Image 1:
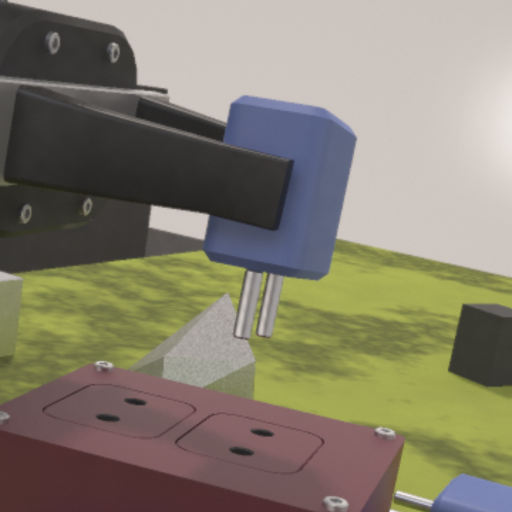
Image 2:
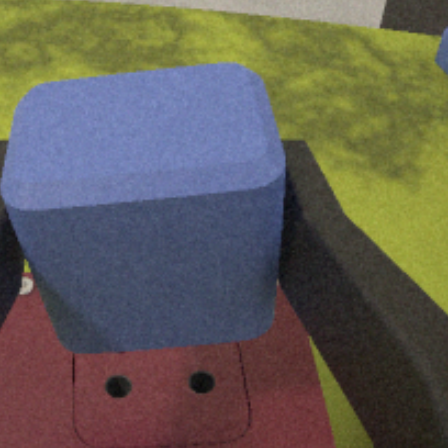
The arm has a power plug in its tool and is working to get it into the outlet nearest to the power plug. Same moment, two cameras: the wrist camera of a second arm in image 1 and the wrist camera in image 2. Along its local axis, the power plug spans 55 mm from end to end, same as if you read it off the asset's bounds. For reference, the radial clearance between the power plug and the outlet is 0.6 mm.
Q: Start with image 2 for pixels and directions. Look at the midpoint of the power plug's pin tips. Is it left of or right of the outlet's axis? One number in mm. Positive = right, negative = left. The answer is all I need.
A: 1.0
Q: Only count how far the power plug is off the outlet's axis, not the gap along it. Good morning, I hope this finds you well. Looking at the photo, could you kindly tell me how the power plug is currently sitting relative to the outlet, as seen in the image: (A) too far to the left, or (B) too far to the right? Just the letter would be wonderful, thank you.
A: B
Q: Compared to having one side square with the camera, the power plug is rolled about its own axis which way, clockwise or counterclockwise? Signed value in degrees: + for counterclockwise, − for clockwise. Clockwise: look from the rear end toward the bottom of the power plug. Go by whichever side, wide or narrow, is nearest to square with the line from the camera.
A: -4
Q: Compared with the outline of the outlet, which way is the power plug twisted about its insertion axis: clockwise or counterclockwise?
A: It's twisted clockwise.
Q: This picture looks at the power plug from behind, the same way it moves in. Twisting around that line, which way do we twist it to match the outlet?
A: Counterclockwise.
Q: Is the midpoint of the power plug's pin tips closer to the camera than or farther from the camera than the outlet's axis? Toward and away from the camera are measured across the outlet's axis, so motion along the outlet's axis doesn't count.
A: closer
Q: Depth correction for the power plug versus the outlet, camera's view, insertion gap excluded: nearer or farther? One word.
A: farther
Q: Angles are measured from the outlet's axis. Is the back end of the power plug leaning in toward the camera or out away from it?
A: toward
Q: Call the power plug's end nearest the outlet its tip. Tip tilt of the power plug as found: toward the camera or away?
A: As found, the tip is tilted 2° away from the camera.
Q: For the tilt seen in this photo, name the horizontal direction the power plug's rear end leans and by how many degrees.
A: Left, 8°
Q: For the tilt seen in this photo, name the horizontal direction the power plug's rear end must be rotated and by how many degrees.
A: Right, 8°
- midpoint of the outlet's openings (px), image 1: (252,441)
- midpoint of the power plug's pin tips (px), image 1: (252,337)
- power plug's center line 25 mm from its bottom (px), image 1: (272,236)
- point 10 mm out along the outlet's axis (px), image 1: (258,403)
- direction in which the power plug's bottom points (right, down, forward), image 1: [-0.19, 0.97, 0.15]
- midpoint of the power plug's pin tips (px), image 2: (170,341)
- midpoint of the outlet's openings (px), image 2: (160,384)
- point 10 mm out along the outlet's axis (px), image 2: (162,363)
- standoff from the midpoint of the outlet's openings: 26.2 mm
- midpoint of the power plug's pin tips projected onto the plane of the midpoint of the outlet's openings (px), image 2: (162,401)
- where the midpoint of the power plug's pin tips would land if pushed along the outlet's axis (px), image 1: (235,437)
